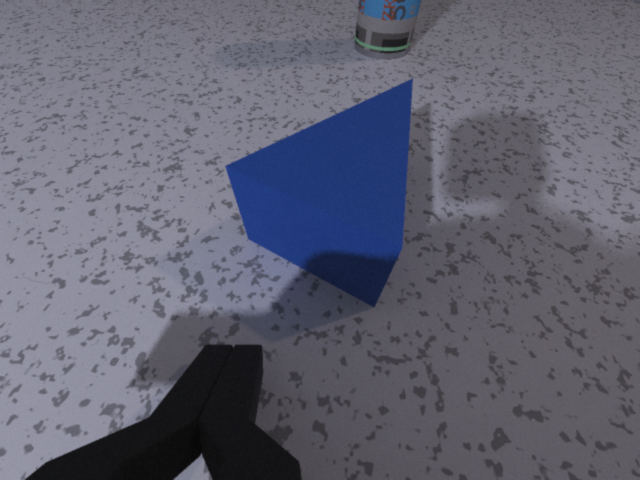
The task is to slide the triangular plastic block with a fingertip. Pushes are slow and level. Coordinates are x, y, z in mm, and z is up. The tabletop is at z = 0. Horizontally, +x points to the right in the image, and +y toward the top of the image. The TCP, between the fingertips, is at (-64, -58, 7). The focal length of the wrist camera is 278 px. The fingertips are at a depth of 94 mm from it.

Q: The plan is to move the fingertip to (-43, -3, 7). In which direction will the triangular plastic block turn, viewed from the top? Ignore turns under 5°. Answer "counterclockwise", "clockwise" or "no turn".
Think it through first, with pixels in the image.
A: The push goes from (234, 360) to (300, 231).
In the image, it goes mostly up.
The center of mass is at (346, 189). Projected to the push's height, it's at (343, 211).
The push's line passes left of the center of mass.
Pushing up, left of the center of mass, turns it clockwise.
Answer: clockwise
